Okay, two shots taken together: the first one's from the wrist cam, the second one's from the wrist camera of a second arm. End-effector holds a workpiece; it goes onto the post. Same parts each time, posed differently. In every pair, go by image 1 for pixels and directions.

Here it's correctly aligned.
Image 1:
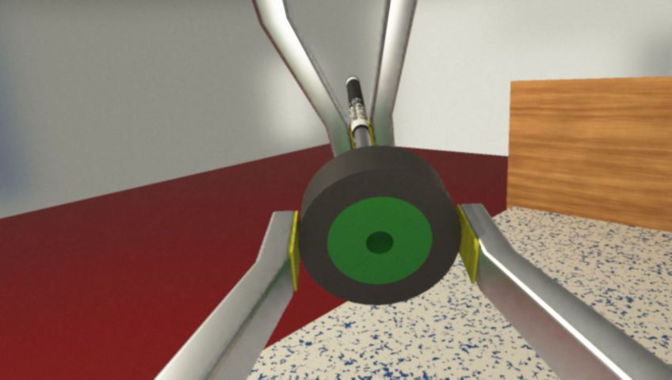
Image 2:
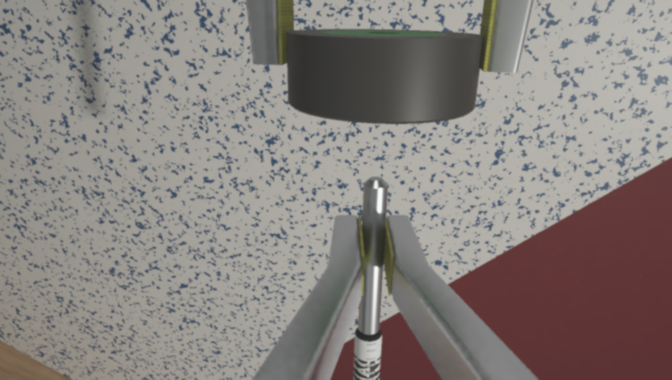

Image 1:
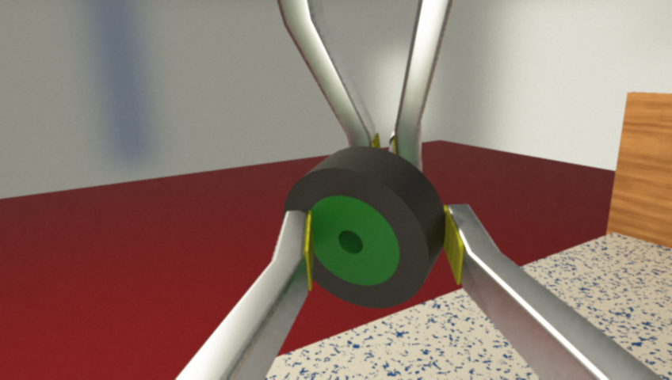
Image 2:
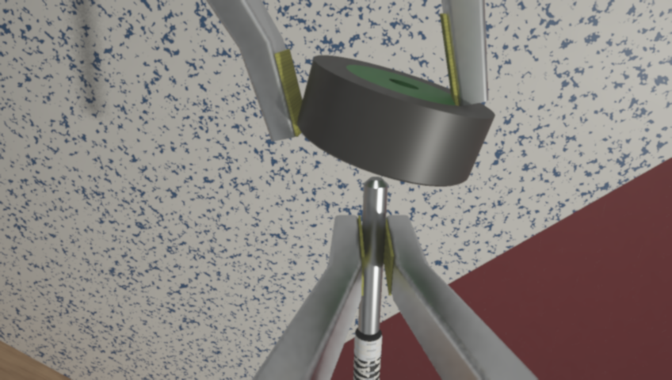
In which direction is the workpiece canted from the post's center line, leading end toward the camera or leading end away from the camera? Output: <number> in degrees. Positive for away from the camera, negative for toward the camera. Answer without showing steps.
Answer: -4

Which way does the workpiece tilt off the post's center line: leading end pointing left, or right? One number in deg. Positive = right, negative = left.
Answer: 15

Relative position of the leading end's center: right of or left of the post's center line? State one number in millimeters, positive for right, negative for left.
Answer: -1.5

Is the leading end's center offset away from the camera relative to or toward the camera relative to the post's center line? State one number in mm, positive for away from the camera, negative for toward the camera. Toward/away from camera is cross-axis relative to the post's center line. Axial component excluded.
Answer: 0.3

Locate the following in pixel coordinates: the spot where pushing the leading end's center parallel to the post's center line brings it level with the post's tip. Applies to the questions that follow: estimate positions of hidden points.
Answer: (378, 200)

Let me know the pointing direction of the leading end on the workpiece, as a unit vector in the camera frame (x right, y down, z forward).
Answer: [0.47, -0.43, 0.77]

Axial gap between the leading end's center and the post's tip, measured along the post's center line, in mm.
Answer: 10.6 mm
